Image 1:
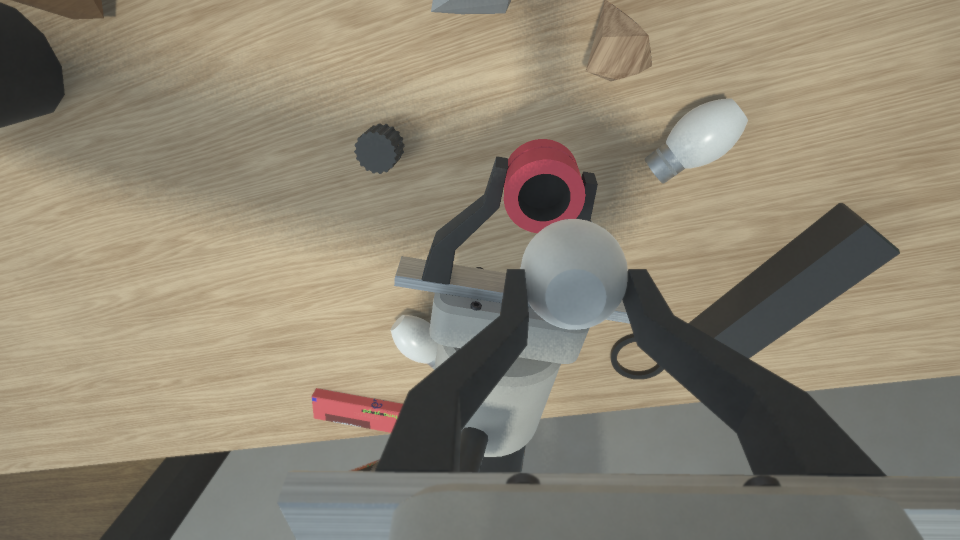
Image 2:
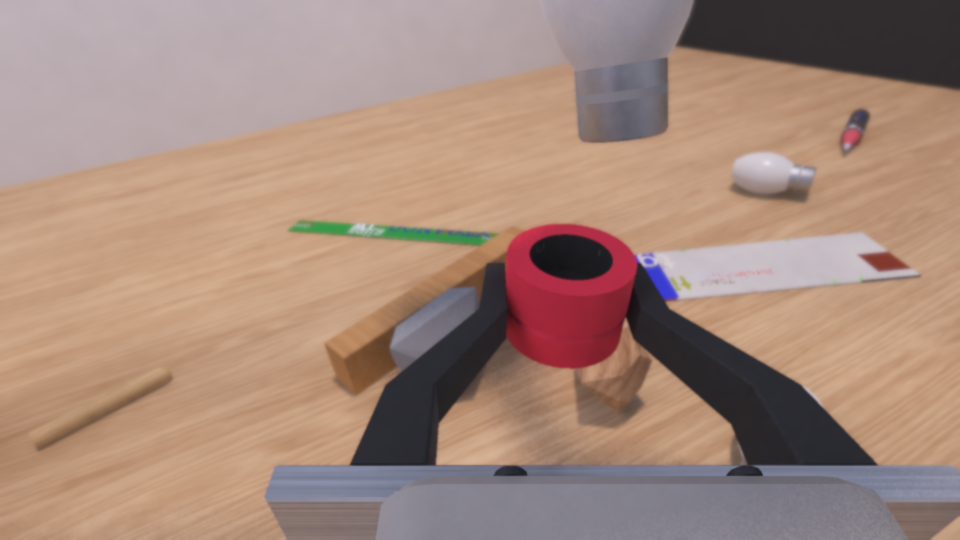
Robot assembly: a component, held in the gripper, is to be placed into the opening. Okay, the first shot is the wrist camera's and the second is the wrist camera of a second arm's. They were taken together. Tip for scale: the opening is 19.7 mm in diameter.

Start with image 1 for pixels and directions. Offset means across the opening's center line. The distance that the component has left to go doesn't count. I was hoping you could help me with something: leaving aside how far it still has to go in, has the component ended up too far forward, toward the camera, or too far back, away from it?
back
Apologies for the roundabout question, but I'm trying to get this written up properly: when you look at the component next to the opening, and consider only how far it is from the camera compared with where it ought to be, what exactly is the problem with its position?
It's too far from the camera
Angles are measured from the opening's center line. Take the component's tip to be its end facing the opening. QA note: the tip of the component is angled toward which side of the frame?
Right
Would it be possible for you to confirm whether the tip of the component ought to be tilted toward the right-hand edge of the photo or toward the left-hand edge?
It ought to be tilted toward the left-hand edge.
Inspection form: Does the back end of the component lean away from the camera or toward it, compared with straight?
The back end leans 16° toward the camera.
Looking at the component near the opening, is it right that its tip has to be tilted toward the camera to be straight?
Yes
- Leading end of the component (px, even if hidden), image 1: (569, 244)
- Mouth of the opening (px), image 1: (544, 198)
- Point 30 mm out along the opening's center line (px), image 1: (550, 238)
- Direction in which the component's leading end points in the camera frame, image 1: [0.14, -0.31, 0.94]
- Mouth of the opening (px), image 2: (570, 255)
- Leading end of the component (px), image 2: (622, 135)
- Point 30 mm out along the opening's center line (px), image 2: (587, 132)
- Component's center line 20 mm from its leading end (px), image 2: (618, 25)
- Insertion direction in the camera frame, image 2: [0.00, 0.81, 0.58]
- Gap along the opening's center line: 29.8 mm
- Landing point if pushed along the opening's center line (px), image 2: (600, 258)
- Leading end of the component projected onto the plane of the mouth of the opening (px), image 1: (561, 203)
